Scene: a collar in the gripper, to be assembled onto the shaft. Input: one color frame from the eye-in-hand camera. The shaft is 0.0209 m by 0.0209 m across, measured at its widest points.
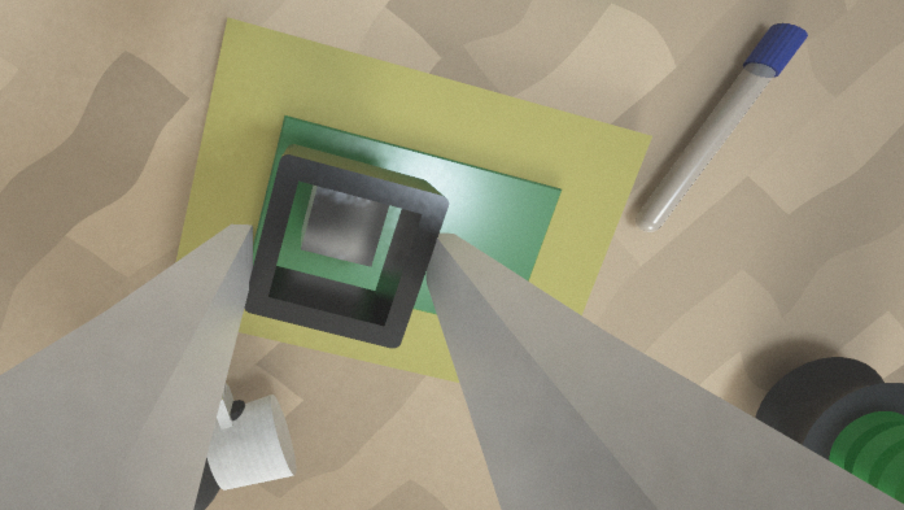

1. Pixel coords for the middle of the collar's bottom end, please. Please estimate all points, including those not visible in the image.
(339, 230)
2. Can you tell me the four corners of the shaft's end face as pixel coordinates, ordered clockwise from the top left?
(319, 178), (392, 197), (371, 267), (300, 249)
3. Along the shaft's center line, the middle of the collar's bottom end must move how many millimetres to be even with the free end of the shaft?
Can't tell exactly when looking along the axis: roughly 0 to 12 mm. A look from the side would settle it.
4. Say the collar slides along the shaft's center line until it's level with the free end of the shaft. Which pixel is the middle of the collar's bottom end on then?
(338, 225)
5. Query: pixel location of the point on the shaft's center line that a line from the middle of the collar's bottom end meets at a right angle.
(347, 228)
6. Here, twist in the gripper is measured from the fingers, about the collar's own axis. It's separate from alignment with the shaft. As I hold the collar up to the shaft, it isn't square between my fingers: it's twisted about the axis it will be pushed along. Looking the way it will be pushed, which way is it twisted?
Clockwise
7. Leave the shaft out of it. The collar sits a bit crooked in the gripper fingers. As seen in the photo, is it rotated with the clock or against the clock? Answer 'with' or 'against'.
with
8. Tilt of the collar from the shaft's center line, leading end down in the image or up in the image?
Up
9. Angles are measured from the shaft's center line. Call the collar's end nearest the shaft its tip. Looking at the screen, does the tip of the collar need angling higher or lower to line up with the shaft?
Lower
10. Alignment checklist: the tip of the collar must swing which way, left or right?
left
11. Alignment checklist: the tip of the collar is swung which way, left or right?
right
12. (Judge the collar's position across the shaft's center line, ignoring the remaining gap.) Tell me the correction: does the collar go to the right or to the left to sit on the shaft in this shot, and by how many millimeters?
To the right, 2.1 millimeters
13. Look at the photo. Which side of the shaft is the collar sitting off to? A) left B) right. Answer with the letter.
A
